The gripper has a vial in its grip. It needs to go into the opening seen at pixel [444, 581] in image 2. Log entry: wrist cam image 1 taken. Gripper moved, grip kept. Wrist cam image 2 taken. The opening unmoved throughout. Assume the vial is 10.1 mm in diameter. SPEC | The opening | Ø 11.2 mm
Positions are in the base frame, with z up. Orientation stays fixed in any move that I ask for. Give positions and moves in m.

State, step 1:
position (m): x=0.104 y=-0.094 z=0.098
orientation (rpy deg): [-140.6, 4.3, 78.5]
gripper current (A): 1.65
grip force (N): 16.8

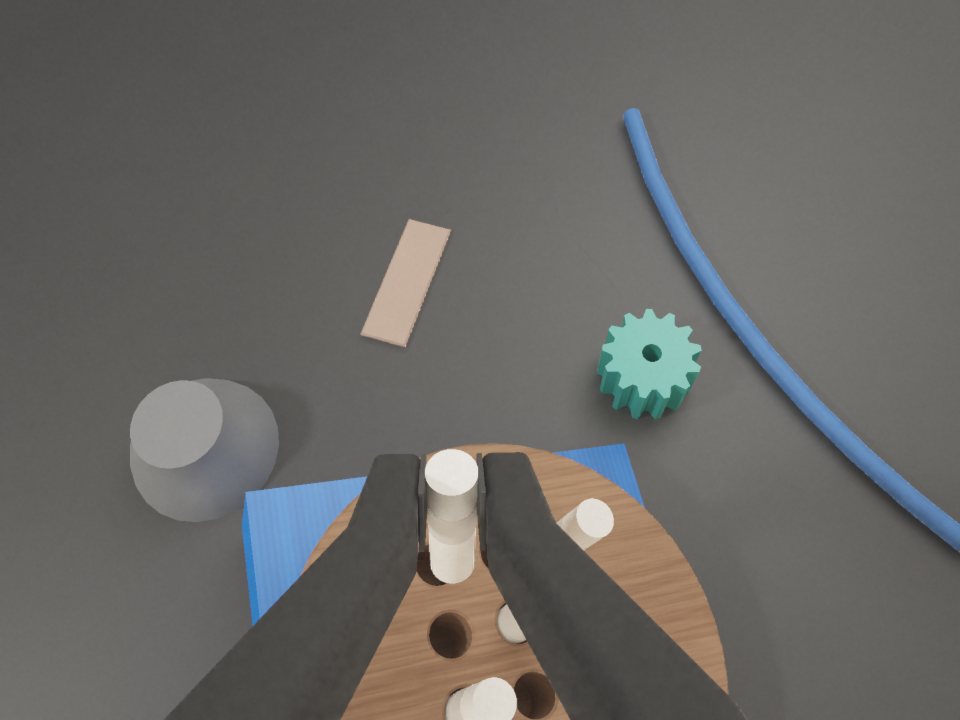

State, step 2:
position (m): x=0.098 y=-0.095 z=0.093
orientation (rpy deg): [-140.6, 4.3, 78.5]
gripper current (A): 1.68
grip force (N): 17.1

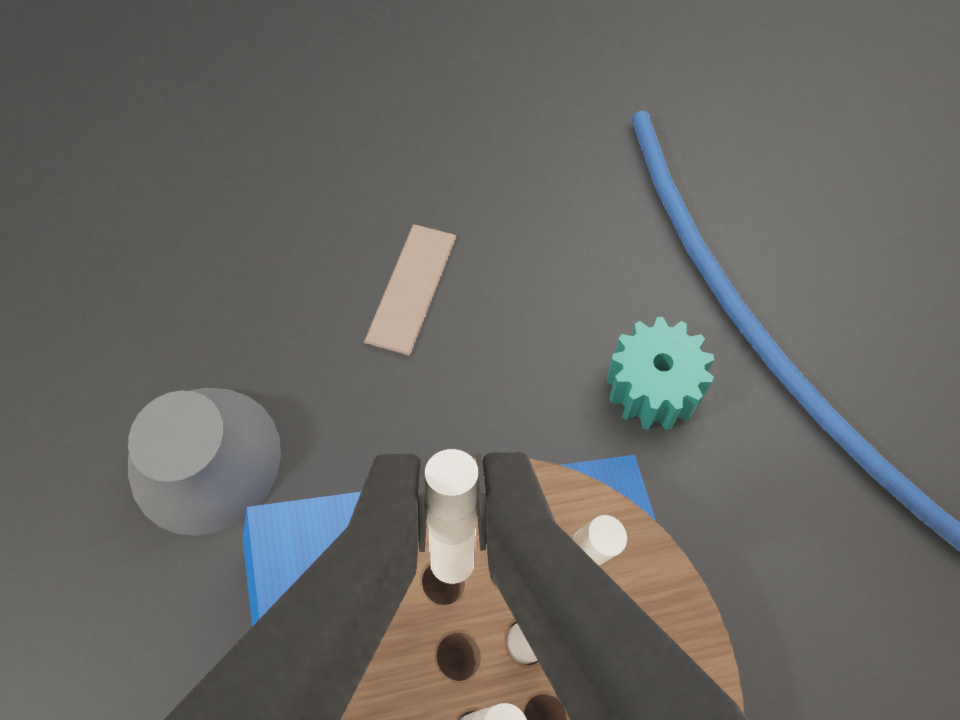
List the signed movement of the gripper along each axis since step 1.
x=-0.006 y=-0.001 z=-0.005
